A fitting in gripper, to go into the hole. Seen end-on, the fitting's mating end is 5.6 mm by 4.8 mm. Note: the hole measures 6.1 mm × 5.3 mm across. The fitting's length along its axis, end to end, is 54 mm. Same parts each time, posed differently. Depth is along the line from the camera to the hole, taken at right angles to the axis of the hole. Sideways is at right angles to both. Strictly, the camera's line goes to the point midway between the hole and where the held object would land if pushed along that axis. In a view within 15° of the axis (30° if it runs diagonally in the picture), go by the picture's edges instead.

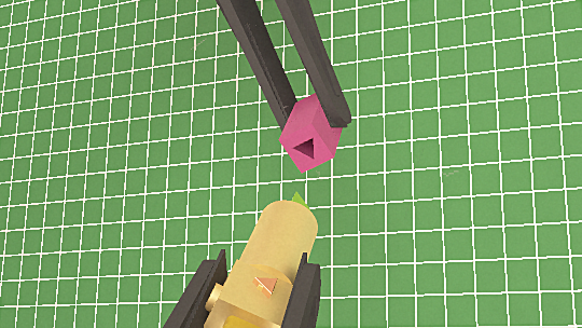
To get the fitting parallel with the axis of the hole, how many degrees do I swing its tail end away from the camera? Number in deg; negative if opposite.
-2

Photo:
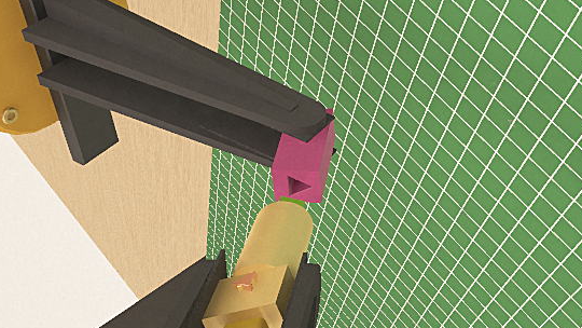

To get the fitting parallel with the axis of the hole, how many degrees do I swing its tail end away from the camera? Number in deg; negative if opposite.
+13
